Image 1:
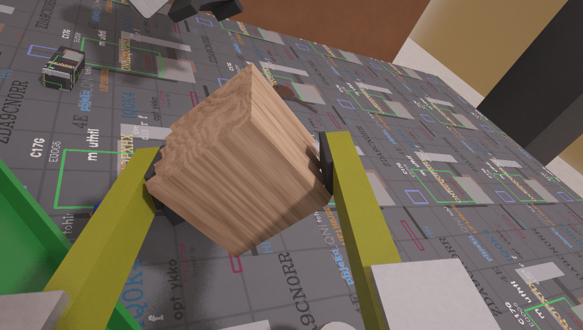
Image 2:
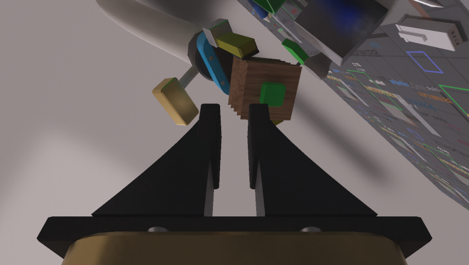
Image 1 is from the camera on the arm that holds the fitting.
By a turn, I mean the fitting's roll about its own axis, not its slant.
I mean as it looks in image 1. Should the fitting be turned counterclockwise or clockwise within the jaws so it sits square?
clockwise
